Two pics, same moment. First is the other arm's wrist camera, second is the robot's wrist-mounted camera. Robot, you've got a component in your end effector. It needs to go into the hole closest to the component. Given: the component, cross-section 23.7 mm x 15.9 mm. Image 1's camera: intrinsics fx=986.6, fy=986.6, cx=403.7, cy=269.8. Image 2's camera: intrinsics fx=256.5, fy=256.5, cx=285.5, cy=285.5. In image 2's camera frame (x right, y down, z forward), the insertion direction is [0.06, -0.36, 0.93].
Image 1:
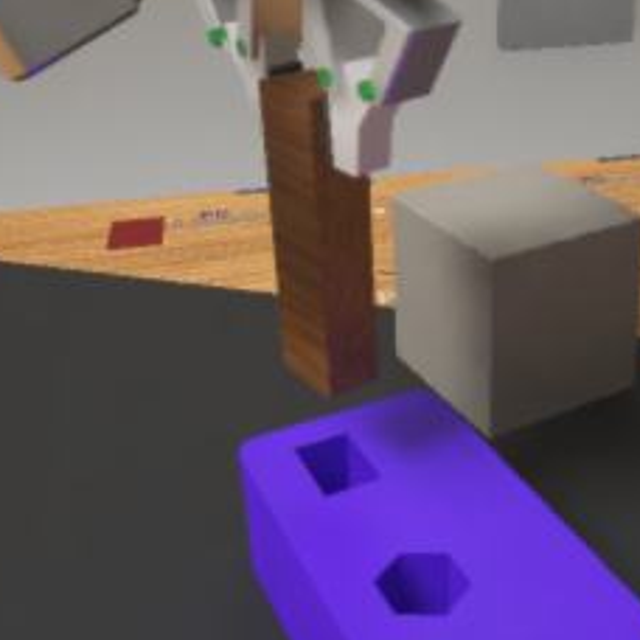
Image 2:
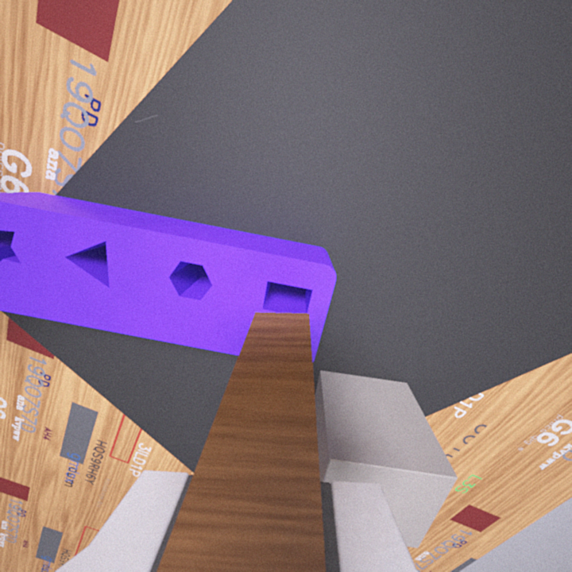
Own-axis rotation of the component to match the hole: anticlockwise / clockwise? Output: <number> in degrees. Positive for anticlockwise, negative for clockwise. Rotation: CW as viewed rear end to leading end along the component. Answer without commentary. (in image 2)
-10

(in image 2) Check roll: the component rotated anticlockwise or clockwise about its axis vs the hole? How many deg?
10 degrees anticlockwise

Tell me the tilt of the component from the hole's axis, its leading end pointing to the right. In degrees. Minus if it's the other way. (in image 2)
0

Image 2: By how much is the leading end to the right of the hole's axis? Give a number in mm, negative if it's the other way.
-0.5
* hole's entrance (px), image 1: (336, 463)
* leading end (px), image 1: (330, 371)
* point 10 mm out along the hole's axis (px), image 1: (334, 435)
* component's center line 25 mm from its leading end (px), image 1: (325, 291)
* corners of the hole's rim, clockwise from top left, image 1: (293, 448), (346, 432), (382, 478), (325, 497)
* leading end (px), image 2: (282, 328)
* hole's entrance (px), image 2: (287, 299)
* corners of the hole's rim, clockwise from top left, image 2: (267, 281), (312, 289), (306, 317), (262, 309)
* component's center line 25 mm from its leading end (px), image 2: (277, 364)
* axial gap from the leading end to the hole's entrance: 31.8 mm
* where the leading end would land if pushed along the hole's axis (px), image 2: (286, 299)
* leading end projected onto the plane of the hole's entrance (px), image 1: (337, 464)

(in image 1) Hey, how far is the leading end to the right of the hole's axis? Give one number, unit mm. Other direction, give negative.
0.1

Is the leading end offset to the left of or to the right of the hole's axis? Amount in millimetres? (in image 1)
0.1 mm right
